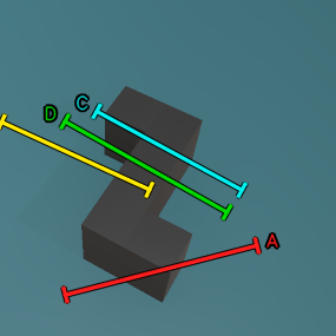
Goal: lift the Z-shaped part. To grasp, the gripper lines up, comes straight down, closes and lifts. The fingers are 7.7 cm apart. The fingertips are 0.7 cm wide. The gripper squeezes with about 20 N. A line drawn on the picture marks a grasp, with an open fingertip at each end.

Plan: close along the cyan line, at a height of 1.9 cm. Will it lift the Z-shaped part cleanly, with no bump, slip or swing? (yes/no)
yes
